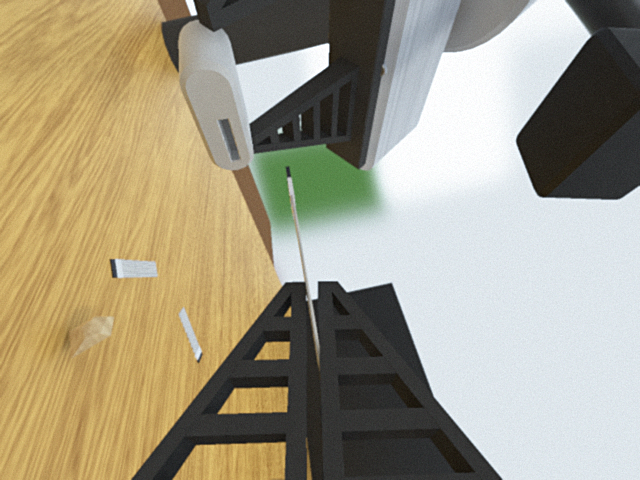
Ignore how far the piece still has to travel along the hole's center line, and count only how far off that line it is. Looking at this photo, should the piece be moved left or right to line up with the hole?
It should be moved left.
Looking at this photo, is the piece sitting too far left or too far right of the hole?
It's sitting too far right.
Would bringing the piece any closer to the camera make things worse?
No
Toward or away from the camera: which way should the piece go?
Toward the camera
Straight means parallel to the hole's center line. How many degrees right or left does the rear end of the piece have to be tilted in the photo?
2° right.
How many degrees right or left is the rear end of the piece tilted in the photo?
2° left.
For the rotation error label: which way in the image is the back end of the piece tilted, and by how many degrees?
Left, 2°
